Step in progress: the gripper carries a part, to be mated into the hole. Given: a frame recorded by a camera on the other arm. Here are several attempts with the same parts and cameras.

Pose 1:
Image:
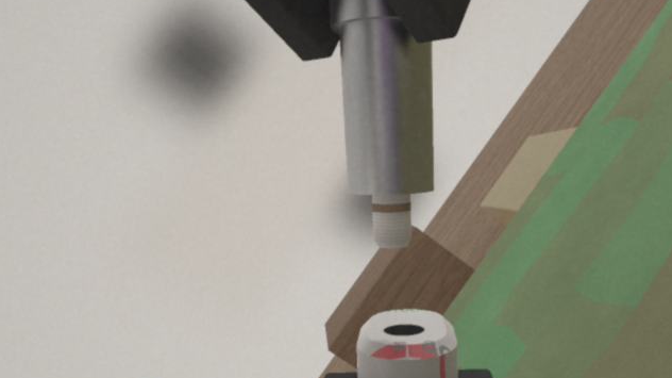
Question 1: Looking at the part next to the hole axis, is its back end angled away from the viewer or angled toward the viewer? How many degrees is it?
1° toward
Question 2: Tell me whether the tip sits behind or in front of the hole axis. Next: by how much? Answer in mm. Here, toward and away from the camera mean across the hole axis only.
2 mm in front
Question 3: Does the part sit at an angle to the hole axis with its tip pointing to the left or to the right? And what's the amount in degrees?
1° right
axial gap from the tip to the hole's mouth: 15 mm

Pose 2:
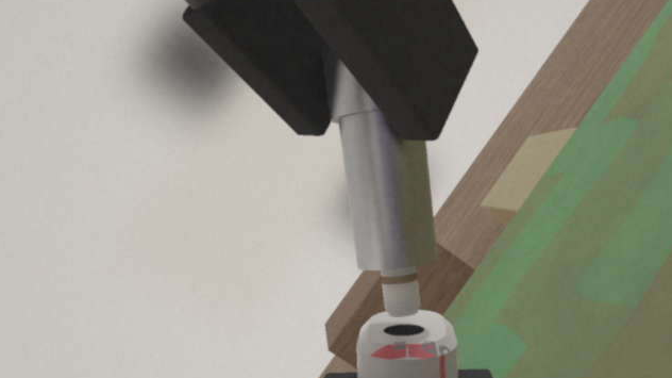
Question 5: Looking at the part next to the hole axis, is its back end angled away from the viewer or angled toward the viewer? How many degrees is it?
3° away
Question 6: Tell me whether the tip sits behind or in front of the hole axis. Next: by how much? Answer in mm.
2 mm behind
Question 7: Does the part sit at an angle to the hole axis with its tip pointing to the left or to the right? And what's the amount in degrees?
5° right
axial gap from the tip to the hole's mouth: 2 mm

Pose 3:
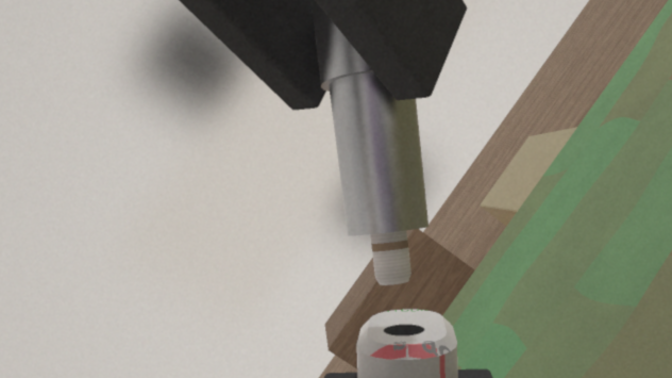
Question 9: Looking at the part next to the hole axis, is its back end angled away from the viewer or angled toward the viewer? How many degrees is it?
5° away
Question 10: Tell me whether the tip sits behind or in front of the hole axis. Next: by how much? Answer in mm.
2 mm behind
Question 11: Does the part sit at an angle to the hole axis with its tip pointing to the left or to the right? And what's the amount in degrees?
5° right
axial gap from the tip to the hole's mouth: 8 mm

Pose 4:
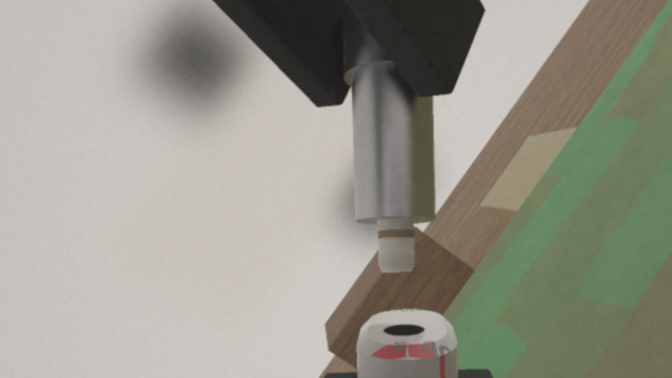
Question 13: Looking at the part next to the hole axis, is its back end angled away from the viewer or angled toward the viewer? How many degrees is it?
12° away
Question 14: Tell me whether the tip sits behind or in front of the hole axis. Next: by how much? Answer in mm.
3 mm behind
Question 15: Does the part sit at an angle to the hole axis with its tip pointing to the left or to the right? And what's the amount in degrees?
0°
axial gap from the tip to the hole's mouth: 10 mm

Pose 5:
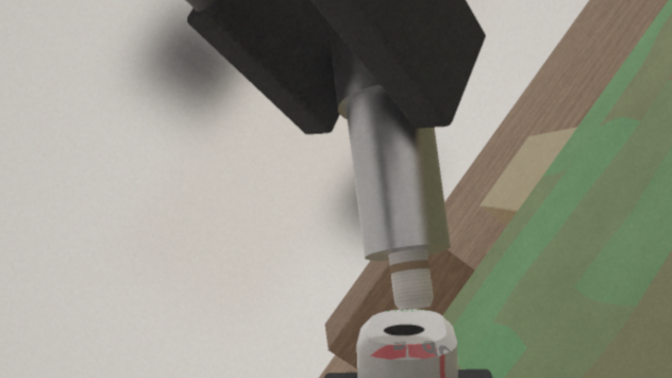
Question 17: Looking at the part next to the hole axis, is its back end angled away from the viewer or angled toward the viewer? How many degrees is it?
17° away
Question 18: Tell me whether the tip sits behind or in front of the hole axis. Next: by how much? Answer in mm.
7 mm in front
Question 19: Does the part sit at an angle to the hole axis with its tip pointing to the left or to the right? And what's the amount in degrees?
6° right
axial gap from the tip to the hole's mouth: 6 mm

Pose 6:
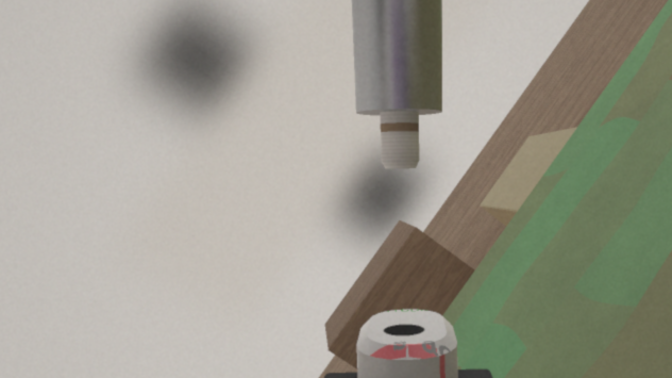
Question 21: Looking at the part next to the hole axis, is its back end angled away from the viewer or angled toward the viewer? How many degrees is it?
0°
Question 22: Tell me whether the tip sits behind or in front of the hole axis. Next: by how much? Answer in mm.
0 mm
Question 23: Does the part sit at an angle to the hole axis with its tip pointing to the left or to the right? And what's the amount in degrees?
0°
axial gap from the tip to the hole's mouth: 28 mm

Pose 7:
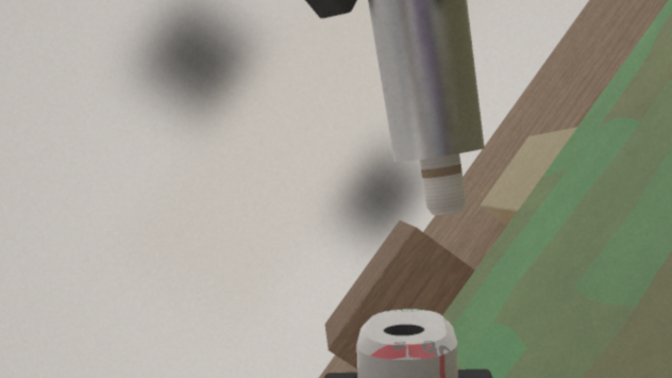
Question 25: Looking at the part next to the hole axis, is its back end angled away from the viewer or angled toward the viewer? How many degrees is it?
3° toward
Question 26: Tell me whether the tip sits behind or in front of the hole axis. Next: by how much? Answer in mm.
6 mm in front
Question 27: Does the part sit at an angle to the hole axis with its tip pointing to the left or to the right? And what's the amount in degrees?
8° right
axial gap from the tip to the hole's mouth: 21 mm

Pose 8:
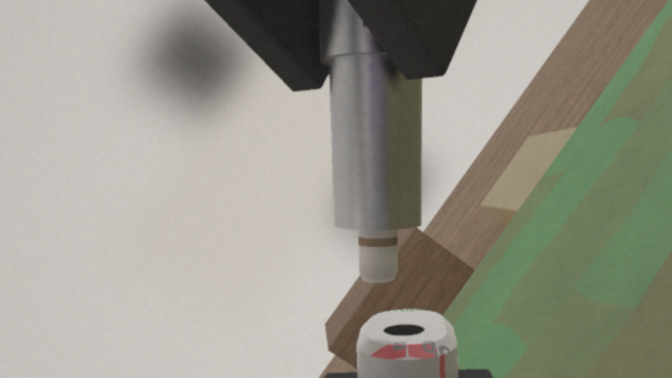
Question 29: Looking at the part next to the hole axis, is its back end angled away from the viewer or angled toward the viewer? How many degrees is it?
0°
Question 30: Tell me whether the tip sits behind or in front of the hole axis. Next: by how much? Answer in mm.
4 mm in front
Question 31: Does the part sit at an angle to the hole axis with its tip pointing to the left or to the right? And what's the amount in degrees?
1° left
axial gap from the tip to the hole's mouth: 10 mm
